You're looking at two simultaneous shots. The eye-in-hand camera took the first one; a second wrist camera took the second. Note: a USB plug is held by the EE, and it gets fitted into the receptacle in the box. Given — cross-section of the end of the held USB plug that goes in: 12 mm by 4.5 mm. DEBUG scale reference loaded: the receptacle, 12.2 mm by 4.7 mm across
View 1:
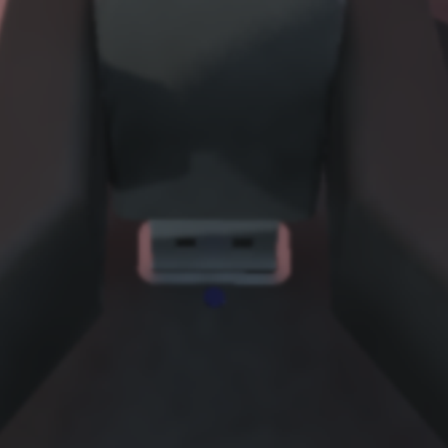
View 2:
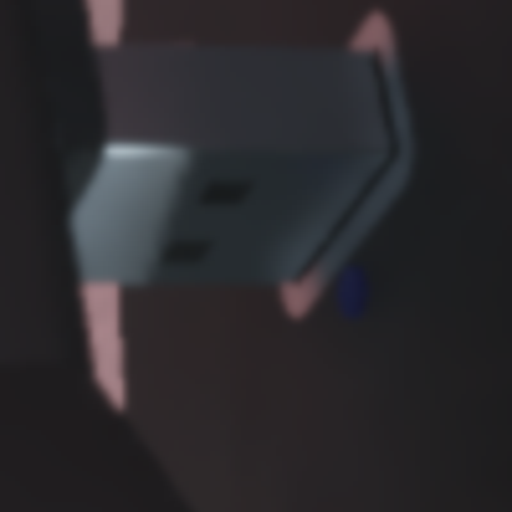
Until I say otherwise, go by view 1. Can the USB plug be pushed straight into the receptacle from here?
Yes. It's lined up and straight, so push it straight in.
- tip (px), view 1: [213, 251]
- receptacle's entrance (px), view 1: [214, 251]
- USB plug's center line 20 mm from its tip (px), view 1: [216, 138]
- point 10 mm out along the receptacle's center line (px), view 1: [215, 199]
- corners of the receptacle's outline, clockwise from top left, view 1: [152, 230], [276, 231], [277, 273], [150, 272]
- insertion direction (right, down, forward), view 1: [-0.01, 0.65, 0.76]
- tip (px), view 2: [332, 171]
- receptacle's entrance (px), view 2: [336, 171]
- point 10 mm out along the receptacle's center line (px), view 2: [95, 167]
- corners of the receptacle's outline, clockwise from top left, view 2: [379, 41], [401, 154], [295, 291], [278, 186]
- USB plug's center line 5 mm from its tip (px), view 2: [213, 170]
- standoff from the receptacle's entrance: 0.2 mm
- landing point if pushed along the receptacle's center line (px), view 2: [336, 171]
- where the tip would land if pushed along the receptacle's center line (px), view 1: [213, 251]
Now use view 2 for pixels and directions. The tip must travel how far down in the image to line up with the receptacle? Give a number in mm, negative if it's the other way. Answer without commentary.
0.0
